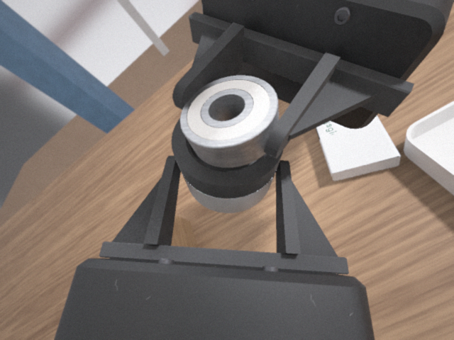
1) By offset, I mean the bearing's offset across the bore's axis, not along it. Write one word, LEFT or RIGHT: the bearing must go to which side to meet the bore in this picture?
LEFT
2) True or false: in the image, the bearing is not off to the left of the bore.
True
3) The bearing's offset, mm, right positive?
3 mm
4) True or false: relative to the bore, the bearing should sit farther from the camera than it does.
True
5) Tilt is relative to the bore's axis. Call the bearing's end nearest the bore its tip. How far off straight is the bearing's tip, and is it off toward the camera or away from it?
2.5°, toward the camera
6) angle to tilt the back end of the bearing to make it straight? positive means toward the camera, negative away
+2.5°
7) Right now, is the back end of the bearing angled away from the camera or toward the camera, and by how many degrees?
Away from the camera, 2.5 degrees
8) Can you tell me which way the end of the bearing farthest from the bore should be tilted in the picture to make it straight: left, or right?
Right
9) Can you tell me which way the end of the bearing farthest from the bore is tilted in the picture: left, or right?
Left
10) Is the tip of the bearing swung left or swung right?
It's swung right.
